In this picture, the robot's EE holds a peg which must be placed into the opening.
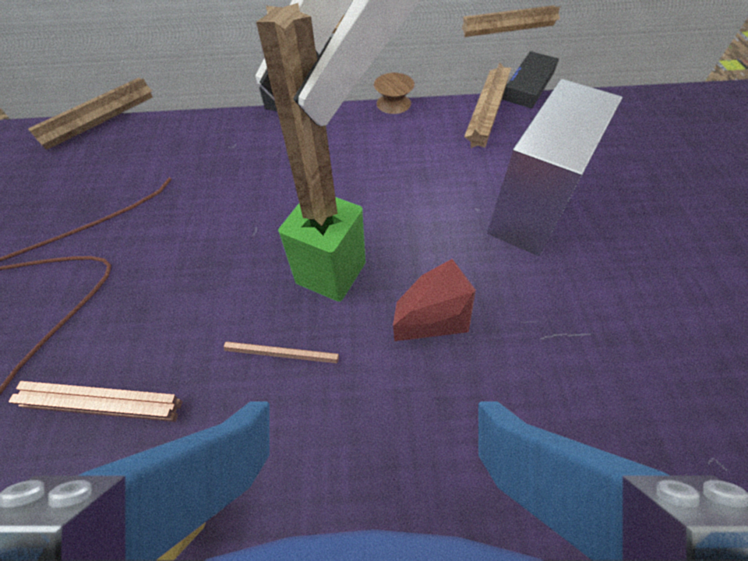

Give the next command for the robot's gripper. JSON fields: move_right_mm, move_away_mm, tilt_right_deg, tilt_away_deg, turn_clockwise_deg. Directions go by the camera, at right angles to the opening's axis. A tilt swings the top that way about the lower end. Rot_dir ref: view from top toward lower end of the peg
{"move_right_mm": 0.0, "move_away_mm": 0.0, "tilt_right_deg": 0, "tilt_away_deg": 0, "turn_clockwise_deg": 0}

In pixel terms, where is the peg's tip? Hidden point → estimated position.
(319, 212)

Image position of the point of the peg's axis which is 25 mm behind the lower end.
(312, 173)

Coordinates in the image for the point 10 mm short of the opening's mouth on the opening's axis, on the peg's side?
(318, 205)

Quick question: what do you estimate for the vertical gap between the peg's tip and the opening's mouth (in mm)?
5 mm

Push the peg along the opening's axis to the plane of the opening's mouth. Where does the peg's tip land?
(321, 219)
